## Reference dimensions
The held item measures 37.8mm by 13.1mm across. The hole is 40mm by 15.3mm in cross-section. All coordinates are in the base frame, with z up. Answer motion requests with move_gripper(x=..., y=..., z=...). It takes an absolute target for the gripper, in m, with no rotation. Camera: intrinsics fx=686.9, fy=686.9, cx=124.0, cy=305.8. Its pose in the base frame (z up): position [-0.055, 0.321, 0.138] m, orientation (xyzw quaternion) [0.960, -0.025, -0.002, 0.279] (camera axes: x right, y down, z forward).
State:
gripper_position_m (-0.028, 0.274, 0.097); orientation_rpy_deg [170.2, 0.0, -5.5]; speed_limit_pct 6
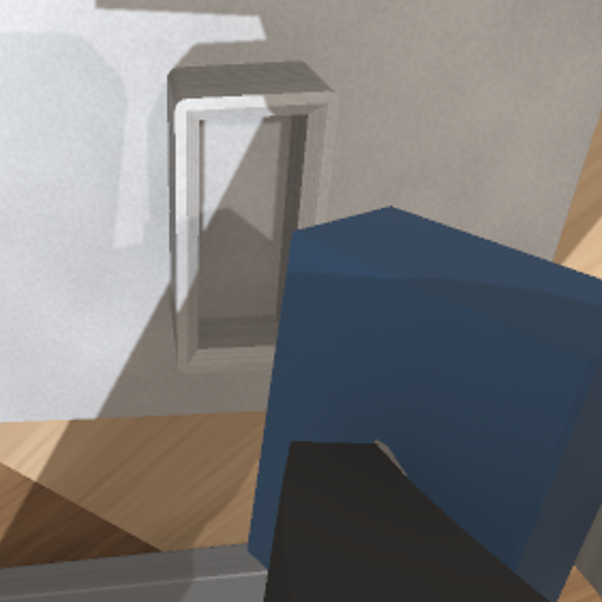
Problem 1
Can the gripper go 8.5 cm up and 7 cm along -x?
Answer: move_gripper(x=-0.098, y=0.274, z=0.182)
